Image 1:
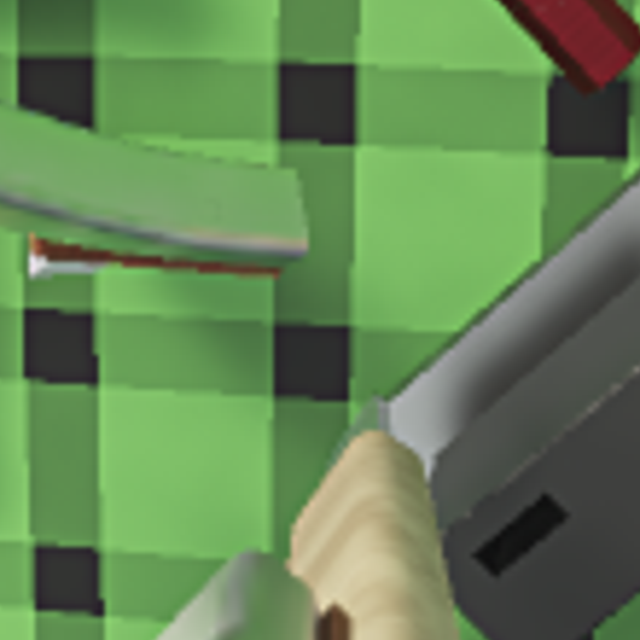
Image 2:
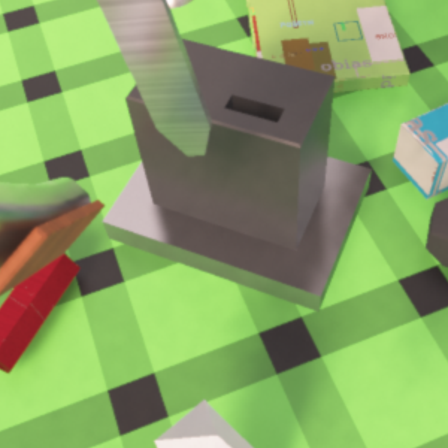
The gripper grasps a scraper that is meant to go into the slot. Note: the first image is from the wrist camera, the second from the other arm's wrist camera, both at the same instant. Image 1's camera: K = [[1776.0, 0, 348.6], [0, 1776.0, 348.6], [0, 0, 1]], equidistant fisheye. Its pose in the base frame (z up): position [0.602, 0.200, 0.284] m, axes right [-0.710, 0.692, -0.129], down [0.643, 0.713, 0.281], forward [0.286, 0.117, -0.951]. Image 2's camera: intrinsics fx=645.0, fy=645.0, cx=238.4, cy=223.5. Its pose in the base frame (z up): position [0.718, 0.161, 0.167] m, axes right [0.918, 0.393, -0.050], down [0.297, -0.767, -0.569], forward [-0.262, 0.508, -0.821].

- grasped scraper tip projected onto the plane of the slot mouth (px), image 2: (203, 201)
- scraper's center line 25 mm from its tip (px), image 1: (357, 460)
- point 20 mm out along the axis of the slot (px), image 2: (251, 42)
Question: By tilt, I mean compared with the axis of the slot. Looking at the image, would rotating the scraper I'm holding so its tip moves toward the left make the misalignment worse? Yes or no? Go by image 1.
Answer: Yes
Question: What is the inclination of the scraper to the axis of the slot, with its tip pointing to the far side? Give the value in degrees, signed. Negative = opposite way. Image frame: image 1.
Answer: 10
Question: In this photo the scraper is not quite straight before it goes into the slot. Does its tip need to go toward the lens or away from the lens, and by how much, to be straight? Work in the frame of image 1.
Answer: Toward the lens, 10°
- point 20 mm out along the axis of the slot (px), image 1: (514, 594)
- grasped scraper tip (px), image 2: (196, 154)
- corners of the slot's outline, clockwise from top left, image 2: (231, 94), (285, 108), (277, 122), (223, 108)
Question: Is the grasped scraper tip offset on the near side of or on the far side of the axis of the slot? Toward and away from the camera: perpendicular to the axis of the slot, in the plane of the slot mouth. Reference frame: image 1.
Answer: near side
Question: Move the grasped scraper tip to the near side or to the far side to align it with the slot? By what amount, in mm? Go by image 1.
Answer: 16.8 mm to the far side
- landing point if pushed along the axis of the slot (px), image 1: (371, 385)
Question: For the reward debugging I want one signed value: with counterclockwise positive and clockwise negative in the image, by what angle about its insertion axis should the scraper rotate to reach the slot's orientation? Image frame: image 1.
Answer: -12°
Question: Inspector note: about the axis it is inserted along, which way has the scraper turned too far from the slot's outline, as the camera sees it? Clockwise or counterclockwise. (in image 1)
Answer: counterclockwise
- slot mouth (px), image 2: (254, 108)
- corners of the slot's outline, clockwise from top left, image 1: (472, 554), (546, 492), (570, 516), (495, 578)
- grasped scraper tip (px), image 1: (356, 421)
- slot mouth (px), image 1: (520, 535)
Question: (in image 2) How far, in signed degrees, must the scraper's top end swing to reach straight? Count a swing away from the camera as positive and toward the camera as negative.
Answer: -4°
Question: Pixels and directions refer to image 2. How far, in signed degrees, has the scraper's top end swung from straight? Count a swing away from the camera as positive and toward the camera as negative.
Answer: +4°
